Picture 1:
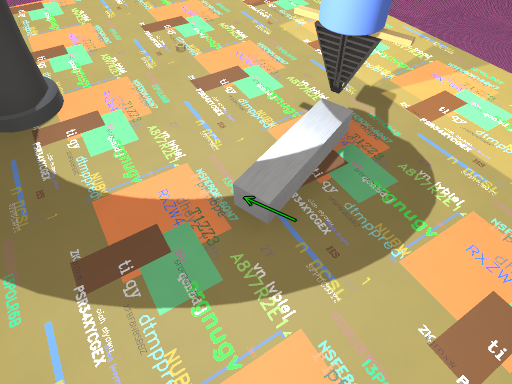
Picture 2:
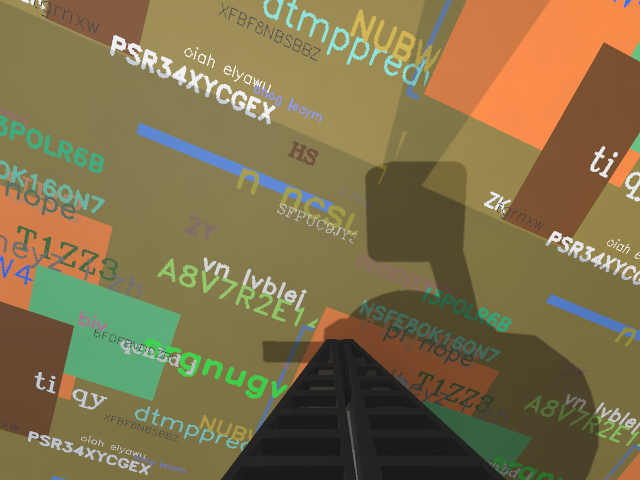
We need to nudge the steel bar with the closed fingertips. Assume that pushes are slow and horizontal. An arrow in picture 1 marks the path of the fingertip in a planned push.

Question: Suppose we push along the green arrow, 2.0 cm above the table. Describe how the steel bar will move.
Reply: It slides, and turns clockwise by about 20° (seen from above).
